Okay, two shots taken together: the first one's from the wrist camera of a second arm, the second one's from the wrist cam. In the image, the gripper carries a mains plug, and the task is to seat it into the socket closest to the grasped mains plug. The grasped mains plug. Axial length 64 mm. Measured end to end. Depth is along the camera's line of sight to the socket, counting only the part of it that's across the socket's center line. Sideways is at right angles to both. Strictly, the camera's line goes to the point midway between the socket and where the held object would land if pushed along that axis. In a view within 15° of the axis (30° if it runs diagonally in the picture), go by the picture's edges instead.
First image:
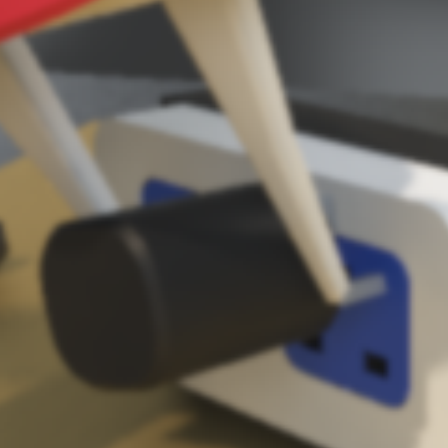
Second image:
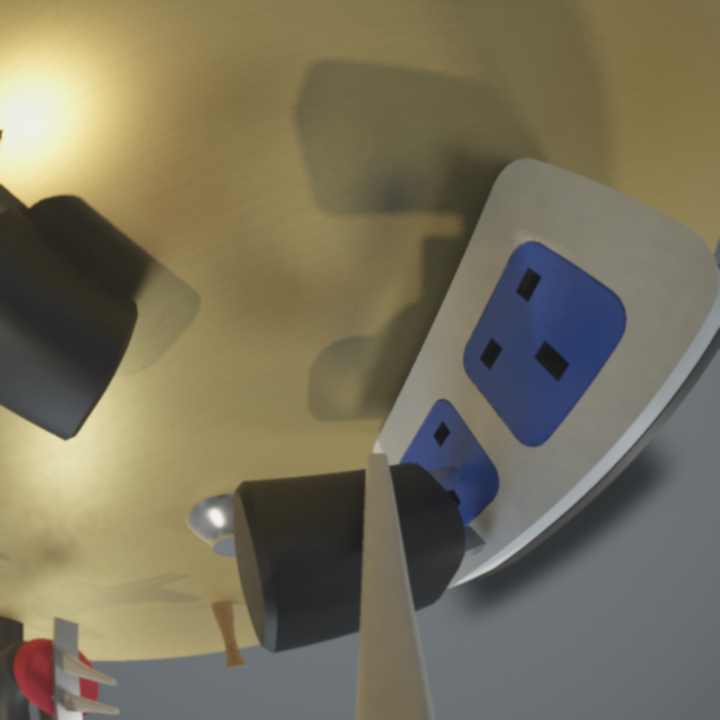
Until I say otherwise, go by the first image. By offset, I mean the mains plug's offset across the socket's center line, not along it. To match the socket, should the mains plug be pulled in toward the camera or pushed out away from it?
Pushed out

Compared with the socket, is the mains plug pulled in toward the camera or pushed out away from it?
Pulled in

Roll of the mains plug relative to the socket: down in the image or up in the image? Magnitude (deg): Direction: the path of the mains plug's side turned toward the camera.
up, 16.0°

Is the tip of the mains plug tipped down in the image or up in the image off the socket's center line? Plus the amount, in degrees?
down, 1.4°
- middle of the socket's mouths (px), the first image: (342, 314)
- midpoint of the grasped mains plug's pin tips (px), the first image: (336, 244)
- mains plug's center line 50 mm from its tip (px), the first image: (154, 292)
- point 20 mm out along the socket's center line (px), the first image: (277, 337)
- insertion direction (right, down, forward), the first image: [0.64, -0.22, 0.73]
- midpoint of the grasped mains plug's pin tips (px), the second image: (461, 522)
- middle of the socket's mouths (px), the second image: (440, 476)
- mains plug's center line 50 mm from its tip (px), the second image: (304, 563)
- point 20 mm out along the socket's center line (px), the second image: (388, 486)
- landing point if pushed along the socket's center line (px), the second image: (465, 520)
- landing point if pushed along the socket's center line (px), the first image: (341, 242)

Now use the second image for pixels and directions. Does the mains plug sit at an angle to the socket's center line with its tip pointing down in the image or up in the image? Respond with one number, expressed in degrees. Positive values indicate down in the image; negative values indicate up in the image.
-0.5
